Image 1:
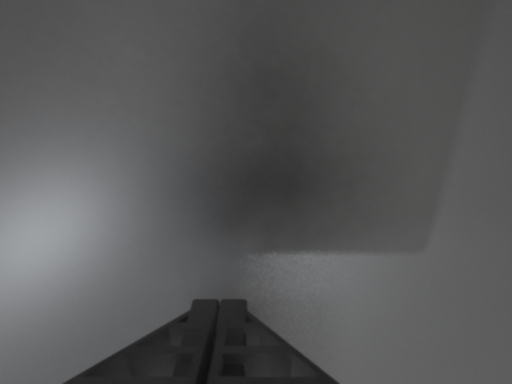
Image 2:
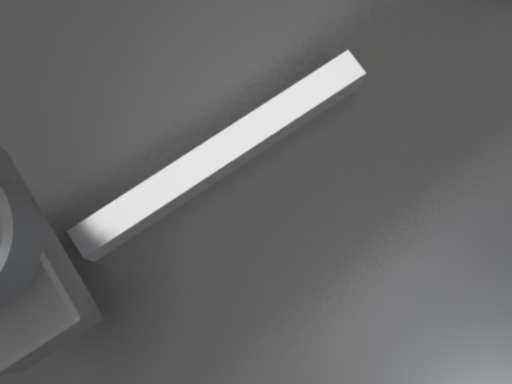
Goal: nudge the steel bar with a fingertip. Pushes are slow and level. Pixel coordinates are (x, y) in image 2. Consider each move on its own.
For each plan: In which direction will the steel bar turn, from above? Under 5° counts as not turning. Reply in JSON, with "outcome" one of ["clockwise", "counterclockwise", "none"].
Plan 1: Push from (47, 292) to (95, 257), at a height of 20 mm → {"outcome": "none"}
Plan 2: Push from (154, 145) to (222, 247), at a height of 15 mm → {"outcome": "counterclockwise"}
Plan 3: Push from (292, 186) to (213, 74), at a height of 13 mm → {"outcome": "counterclockwise"}
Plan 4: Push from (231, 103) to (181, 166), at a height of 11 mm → {"outcome": "none"}
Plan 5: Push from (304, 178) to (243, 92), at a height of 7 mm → {"outcome": "counterclockwise"}
